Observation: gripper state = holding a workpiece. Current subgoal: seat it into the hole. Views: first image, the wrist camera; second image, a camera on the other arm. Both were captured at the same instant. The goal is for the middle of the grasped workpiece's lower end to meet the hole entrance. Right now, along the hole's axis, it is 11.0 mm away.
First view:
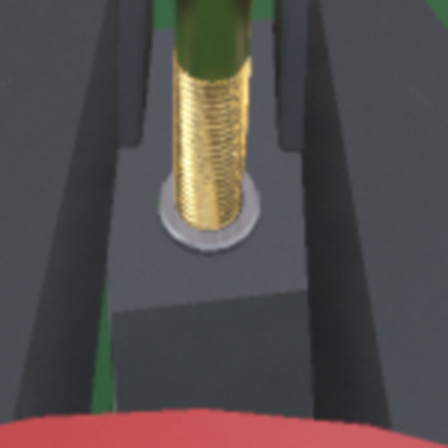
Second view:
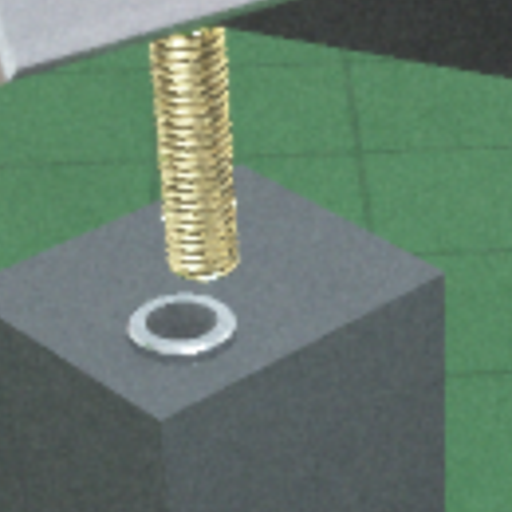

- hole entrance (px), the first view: (209, 199)
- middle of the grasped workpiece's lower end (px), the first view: (207, 200)
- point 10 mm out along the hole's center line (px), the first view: (210, 154)
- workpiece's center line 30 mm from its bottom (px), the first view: (211, 47)
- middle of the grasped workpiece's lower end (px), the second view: (203, 263)
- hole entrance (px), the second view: (181, 320)
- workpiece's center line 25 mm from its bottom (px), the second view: (188, 58)
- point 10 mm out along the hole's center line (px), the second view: (175, 246)
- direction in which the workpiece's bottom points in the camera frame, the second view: [-0.03, 0.80, 0.60]
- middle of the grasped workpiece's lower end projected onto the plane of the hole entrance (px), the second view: (209, 346)
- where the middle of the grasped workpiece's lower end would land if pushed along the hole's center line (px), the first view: (206, 249)

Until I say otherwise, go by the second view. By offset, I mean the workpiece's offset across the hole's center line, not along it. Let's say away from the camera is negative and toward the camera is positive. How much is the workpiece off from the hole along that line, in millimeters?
+5.7 mm

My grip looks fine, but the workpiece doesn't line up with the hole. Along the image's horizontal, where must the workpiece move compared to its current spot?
To the left of it.

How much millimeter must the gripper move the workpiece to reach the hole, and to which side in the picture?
3.0 mm to the left
